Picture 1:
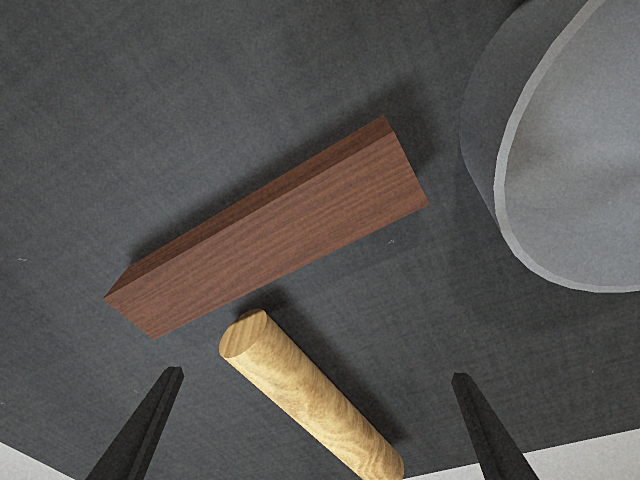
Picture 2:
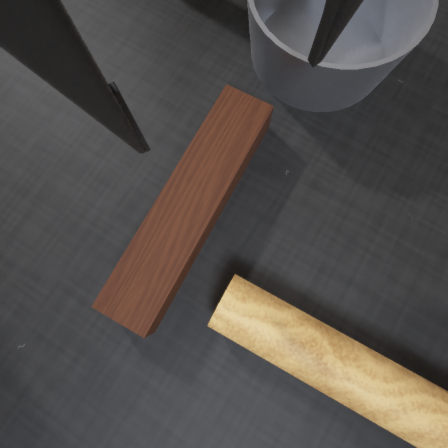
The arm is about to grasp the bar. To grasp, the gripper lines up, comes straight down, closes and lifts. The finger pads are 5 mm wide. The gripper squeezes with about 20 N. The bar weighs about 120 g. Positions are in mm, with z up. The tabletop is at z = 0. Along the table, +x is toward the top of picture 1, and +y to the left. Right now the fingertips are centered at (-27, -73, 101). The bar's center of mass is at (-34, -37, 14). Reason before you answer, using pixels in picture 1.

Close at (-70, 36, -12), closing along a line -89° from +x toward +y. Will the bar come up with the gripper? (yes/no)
Open fingertips: (96, 264) and (221, 264)
Their height above the table: -12 mm
Way in: a finger hits the bar at (203, 304).
Answer: no
